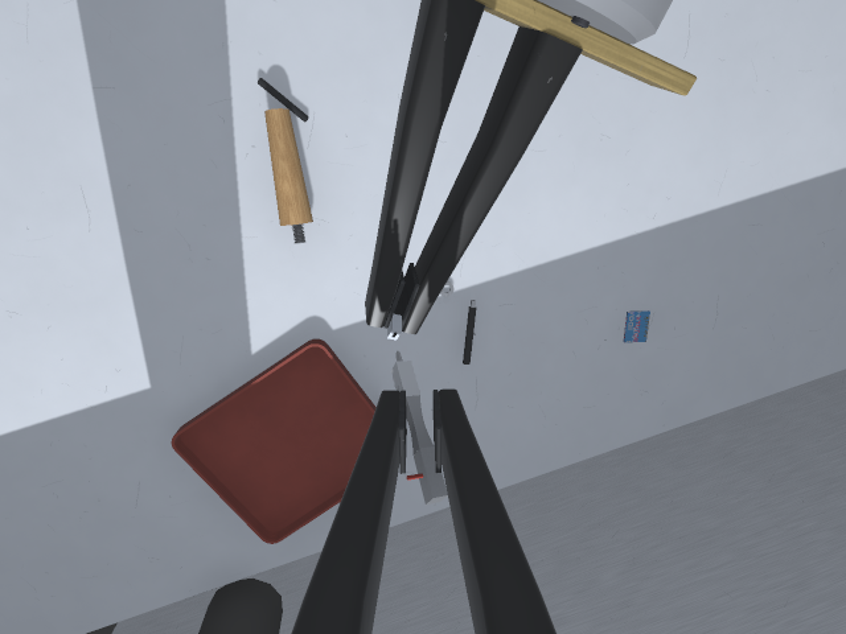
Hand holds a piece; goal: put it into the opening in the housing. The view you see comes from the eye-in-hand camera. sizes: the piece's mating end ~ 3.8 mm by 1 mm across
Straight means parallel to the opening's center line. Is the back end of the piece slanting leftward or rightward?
It slants rightward.

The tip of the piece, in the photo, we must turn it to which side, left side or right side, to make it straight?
right

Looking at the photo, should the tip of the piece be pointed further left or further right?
It should be pointed further right.

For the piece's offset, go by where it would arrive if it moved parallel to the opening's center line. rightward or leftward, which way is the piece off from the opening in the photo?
rightward

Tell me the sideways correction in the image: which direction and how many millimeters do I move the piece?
Left, 1 mm

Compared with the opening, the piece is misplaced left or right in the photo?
Right
